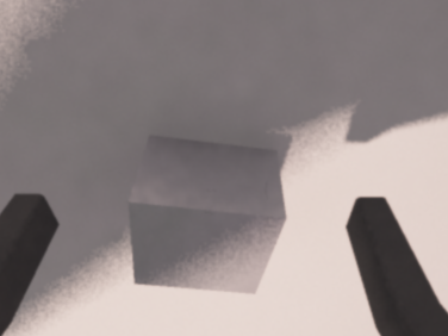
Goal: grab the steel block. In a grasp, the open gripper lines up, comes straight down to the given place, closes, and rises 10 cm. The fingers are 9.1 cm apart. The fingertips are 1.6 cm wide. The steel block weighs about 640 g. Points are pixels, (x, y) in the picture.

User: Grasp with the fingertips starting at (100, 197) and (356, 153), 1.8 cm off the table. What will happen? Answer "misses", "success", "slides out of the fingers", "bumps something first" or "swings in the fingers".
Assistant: slides out of the fingers
